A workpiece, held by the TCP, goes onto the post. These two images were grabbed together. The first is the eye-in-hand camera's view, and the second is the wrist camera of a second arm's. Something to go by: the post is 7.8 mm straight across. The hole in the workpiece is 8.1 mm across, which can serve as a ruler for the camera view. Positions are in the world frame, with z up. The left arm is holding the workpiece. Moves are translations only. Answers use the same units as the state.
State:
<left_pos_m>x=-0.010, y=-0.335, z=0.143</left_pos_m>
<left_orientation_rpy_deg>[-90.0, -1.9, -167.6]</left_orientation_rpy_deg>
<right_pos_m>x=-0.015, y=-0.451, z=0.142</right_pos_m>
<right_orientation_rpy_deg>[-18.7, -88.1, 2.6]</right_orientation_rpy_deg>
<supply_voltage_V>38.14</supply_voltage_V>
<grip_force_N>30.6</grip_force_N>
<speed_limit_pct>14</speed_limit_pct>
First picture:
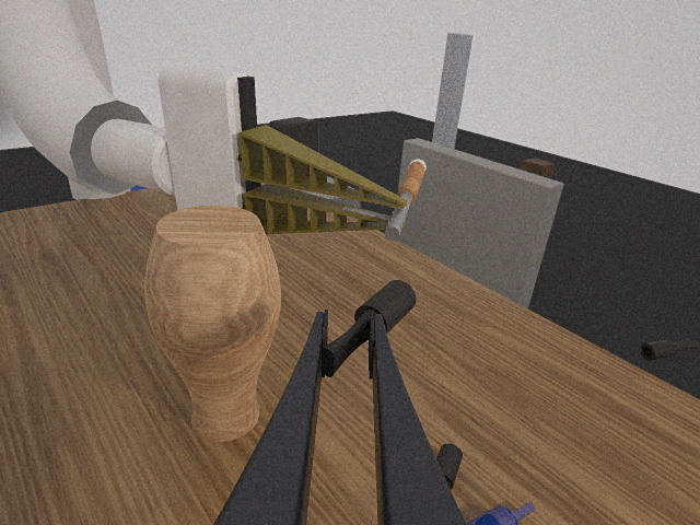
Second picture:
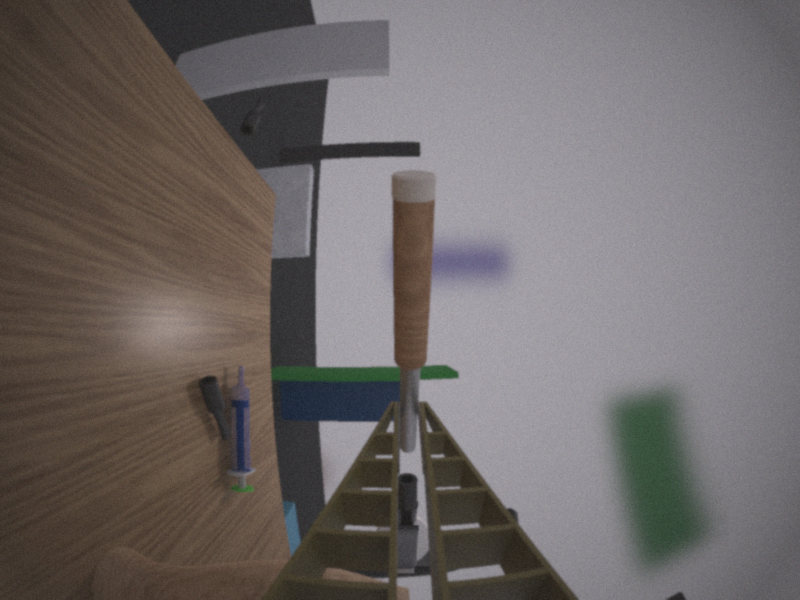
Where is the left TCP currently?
x=-0.010, y=-0.335, z=0.143

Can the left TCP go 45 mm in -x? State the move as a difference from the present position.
x=-0.045, y=0.000, z=0.000

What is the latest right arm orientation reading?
[-18.7, -88.1, 2.6]
